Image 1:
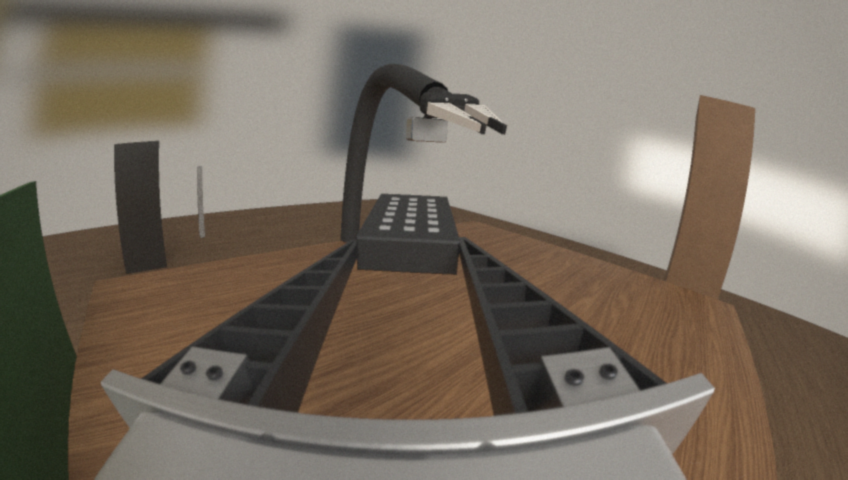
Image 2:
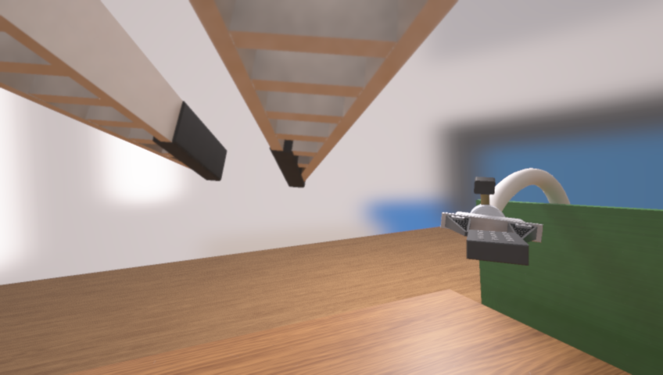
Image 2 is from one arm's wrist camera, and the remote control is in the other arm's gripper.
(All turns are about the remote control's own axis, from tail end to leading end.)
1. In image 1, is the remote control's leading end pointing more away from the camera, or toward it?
away
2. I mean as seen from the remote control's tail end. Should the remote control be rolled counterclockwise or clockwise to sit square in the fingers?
counterclockwise
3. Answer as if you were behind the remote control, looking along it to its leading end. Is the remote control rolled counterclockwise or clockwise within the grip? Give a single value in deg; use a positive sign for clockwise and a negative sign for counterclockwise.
4
